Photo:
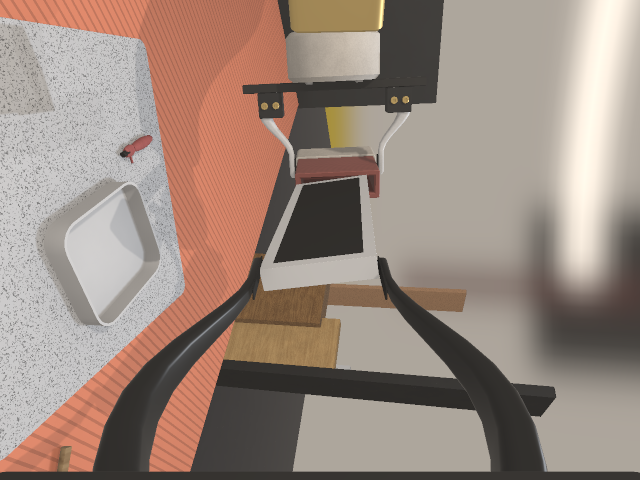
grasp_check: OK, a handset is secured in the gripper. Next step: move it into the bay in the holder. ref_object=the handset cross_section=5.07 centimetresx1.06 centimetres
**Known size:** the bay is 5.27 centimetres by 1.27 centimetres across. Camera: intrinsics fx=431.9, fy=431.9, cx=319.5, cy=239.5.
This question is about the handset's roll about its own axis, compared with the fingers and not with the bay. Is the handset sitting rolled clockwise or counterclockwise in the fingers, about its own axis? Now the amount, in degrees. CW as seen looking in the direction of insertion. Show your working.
Across its leading end, its midline runs from (297, 191) to (367, 181)
Square in the fingers, that would run from (297, 186) to (367, 187)
So it's rolled about 9° counterclockwise
=> Counterclockwise, 9 degrees
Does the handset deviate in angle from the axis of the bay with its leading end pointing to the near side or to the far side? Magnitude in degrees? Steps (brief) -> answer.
Leading end at (332, 186)
50 mm back along its center line: (328, 209)
If it were straight, that would be at (334, 212)
The difference has a component of 3.9 px to the near side
At about 1.52 px/mm, that's 3.9 / 1.52 = 2.6 mm
Its tail end leans asin(2.6 / 50) = 3° that way, so its leading end points to the far side
=> Far side, 3 degrees
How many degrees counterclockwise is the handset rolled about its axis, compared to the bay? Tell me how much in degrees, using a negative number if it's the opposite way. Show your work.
Across its leading end, its midline runs from (297, 191) to (367, 181)
Matched to the bay, that would run from (297, 187) to (367, 185)
So it's rolled about 7° counterclockwise
=> 7
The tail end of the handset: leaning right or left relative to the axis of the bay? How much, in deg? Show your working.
Leading end at (332, 186)
50 mm back along its center line: (328, 209)
If it were straight, that would be at (334, 212)
The difference has a component of 5.2 px left
At about 1.63 px/mm, that's 5.2 / 1.63 = 3.2 mm
Its tail end leans asin(3.2 / 50) = 4° that way, so its leading end points right
=> Left, 4 degrees
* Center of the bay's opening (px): (337, 185)
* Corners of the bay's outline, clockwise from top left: (300, 179), (374, 175), (374, 192), (301, 195)
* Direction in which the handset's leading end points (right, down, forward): [0.07, -0.39, 0.92]
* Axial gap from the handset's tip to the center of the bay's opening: 2.0 mm
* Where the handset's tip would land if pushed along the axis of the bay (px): (332, 185)
